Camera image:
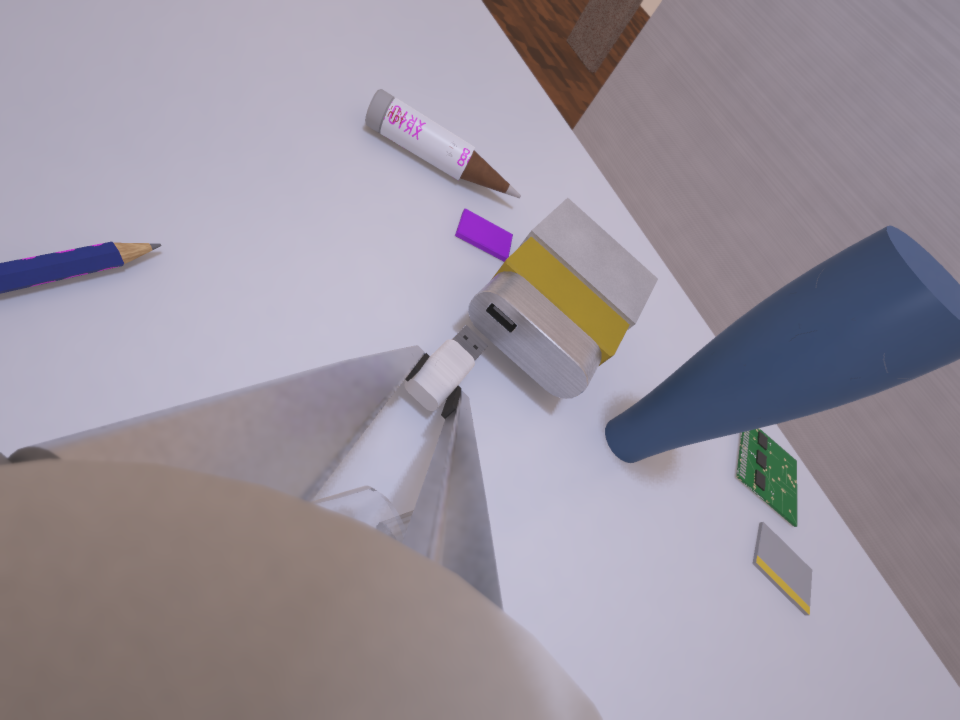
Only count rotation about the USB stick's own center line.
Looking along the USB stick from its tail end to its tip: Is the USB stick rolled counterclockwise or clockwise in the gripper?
counterclockwise

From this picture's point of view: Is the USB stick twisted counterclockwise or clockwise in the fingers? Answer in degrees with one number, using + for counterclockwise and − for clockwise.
5
